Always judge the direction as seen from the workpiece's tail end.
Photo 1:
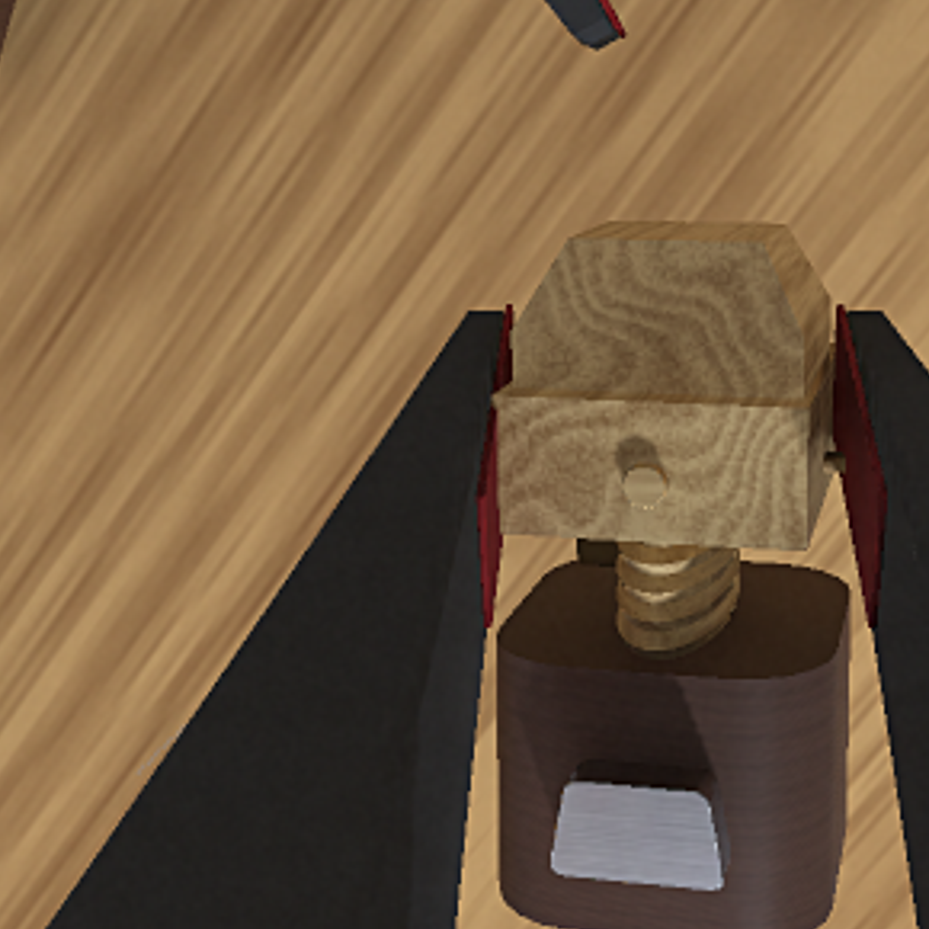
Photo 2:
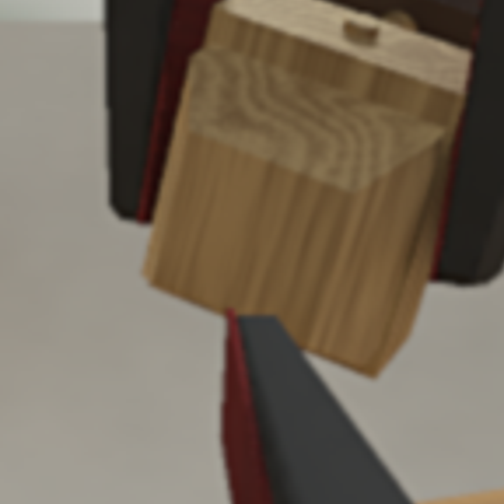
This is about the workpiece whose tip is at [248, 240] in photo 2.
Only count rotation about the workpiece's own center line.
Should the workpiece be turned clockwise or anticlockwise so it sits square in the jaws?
Clockwise
